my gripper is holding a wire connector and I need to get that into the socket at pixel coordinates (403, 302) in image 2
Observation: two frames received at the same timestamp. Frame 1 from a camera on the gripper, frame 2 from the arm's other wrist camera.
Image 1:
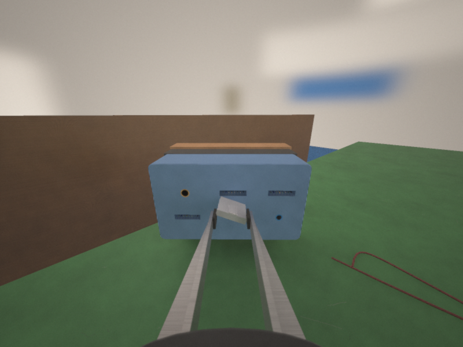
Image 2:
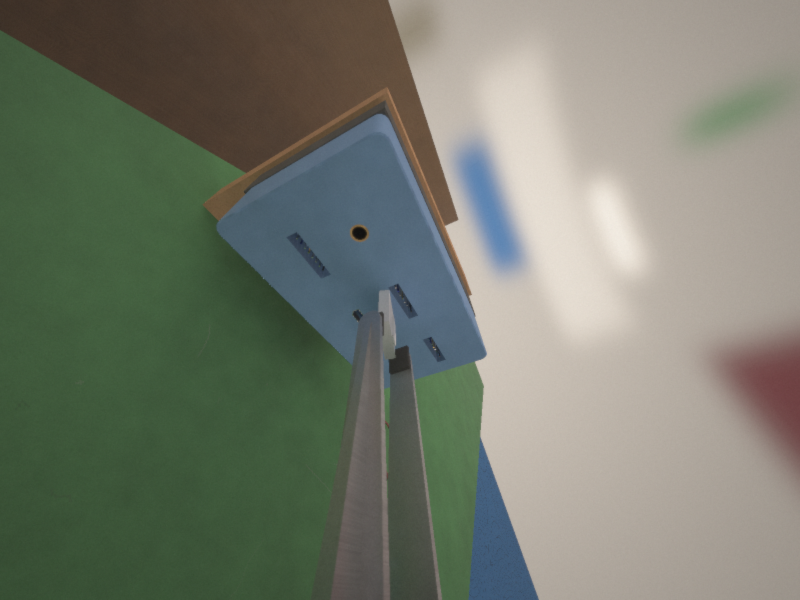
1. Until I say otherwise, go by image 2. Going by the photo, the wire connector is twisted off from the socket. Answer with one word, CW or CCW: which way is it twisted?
CW
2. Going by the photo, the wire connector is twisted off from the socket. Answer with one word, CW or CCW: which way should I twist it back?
CCW
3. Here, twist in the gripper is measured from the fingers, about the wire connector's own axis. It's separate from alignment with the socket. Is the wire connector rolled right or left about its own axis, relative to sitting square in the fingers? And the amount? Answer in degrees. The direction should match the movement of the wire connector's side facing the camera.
Right, 20 degrees
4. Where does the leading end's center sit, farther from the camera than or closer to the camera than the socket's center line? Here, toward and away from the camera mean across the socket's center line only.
Farther
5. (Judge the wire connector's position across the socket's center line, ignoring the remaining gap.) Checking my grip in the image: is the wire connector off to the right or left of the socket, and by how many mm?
Left, 10 mm
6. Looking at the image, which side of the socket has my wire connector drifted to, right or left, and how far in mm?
Left, 10 mm
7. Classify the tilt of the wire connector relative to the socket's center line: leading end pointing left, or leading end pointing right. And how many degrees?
Right, 1 degree
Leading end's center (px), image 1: (232, 202)
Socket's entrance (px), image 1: (233, 193)
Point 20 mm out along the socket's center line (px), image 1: (233, 203)
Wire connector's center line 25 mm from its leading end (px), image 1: (231, 216)
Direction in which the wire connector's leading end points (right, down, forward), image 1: [0.04, -0.34, 0.94]
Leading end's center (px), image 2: (387, 308)
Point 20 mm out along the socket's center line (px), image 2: (405, 327)
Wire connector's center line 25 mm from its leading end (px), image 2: (386, 339)
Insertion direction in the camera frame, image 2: [-0.04, -0.66, 0.75]
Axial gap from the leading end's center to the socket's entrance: 1 mm
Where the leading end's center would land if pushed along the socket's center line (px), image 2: (387, 307)
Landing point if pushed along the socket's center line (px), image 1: (232, 202)
